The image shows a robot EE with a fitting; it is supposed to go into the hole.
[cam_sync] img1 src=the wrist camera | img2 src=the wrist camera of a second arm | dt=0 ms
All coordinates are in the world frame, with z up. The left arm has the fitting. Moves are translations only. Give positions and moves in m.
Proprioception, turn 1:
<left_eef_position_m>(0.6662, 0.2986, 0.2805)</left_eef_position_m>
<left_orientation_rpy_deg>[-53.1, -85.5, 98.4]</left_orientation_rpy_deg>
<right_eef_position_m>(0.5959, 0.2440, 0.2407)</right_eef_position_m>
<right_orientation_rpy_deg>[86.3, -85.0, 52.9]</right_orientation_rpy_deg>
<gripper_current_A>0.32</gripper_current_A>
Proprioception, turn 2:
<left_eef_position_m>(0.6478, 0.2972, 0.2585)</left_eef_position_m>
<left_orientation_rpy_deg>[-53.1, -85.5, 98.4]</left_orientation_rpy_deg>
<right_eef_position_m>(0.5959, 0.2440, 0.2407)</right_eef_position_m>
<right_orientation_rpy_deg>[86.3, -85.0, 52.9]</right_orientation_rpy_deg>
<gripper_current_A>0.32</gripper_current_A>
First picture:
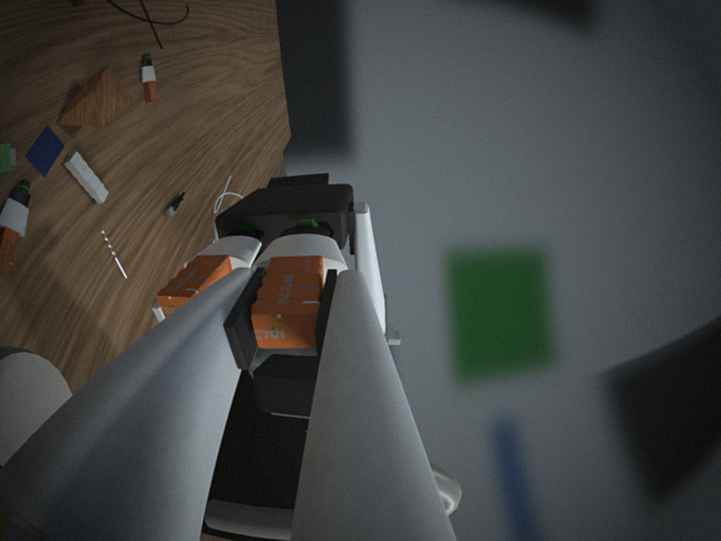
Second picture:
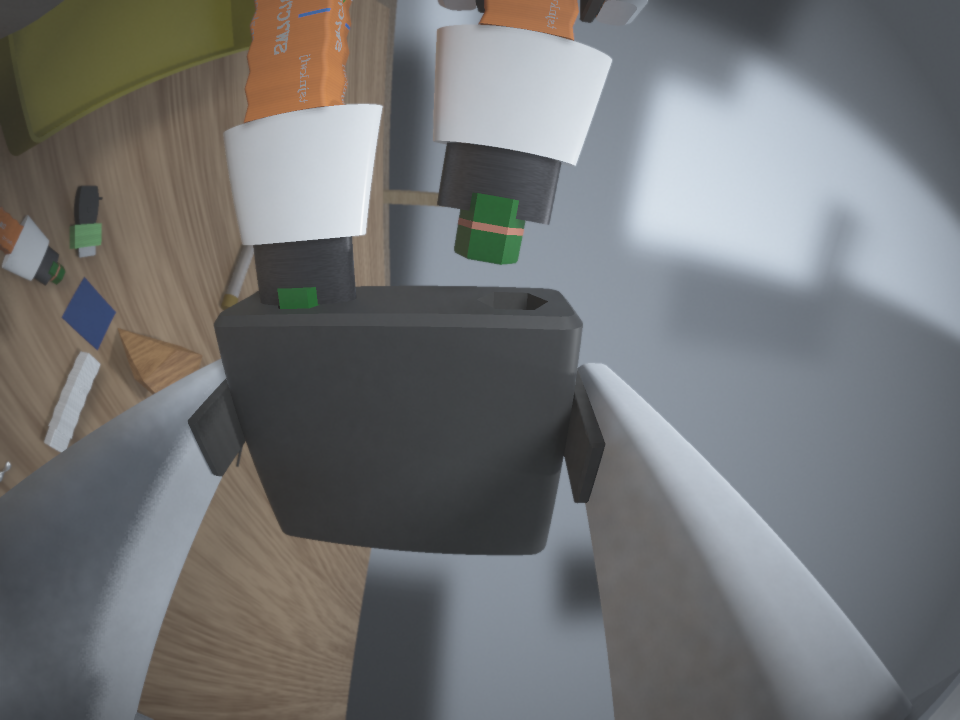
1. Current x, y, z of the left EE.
(0.6478, 0.2972, 0.2585)

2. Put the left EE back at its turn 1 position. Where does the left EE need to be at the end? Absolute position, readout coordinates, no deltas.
(0.6662, 0.2986, 0.2805)
